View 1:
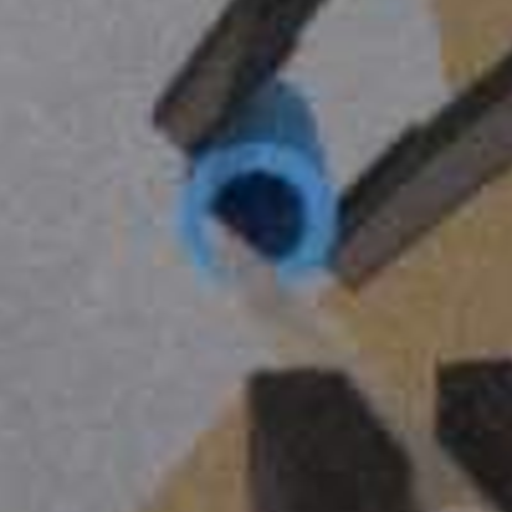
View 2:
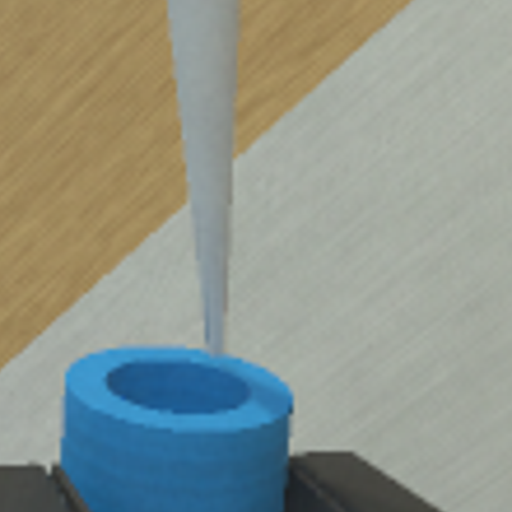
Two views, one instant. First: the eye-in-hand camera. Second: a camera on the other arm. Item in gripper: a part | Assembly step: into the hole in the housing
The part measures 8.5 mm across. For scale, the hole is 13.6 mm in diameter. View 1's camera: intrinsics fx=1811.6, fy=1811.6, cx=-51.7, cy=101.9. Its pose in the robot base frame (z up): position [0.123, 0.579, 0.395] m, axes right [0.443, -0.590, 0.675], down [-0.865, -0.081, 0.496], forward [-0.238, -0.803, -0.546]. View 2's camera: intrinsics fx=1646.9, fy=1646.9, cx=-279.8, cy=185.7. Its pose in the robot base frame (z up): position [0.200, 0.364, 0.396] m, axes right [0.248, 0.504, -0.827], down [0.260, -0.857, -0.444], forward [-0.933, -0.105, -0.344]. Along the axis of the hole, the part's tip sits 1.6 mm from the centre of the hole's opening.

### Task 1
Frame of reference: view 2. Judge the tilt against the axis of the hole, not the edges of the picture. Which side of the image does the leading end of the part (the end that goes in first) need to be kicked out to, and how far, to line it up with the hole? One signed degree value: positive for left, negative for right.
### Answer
6°
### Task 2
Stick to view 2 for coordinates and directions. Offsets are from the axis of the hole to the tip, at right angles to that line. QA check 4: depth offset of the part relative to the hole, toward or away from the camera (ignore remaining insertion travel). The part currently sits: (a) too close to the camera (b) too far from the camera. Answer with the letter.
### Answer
b
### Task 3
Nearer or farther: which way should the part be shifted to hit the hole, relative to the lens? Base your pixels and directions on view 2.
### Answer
Nearer
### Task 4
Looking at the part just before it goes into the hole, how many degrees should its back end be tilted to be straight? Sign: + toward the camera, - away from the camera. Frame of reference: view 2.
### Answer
-10°
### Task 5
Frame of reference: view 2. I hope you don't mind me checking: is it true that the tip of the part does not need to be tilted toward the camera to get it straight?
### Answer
No
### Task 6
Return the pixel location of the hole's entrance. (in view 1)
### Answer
(257, 218)
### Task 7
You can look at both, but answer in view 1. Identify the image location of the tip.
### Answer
(208, 220)
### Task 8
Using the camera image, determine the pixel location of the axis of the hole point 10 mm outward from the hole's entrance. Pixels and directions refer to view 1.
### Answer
(259, 237)
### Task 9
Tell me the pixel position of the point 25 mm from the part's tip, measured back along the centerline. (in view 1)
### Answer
(247, 271)
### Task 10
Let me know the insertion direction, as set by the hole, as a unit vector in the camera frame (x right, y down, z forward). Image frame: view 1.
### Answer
[0.15, -0.19, 0.97]
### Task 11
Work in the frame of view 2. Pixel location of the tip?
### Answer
(216, 352)
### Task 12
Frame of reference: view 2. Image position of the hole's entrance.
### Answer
(177, 385)
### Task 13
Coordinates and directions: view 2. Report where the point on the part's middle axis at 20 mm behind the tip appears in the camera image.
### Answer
(209, 167)
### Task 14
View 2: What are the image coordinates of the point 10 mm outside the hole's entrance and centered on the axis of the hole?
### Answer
(184, 287)
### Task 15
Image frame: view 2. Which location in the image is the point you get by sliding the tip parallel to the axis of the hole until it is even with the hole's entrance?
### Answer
(214, 367)
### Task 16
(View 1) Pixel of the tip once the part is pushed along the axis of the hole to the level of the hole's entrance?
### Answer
(208, 217)
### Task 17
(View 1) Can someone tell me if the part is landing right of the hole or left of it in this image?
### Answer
It's landing left of it.
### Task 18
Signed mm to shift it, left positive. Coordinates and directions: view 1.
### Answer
-6.7 mm
